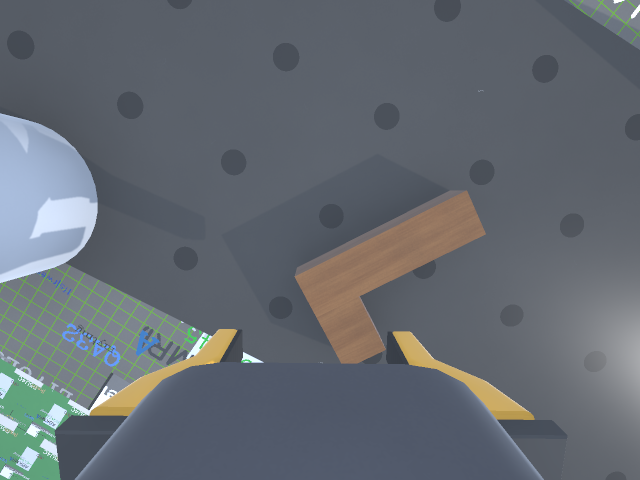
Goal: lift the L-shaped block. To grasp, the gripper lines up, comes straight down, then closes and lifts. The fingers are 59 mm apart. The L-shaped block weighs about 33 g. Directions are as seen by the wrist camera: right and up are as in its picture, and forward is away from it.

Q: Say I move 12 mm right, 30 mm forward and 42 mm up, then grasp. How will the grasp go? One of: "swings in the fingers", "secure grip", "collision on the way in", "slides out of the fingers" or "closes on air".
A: collision on the way in

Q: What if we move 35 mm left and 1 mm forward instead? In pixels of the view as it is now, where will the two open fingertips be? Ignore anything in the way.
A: [159, 342] and [302, 344]

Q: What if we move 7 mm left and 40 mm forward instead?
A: [247, 318] and [357, 319]

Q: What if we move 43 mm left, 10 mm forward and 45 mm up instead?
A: [150, 234] and [283, 236]

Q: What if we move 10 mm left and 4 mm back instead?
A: [215, 346] and [363, 348]

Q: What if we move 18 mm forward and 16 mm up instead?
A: [252, 296] and [378, 298]

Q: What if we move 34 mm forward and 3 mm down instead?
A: [258, 328] and [372, 330]

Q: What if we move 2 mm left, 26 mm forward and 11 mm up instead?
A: [251, 303] and [371, 305]
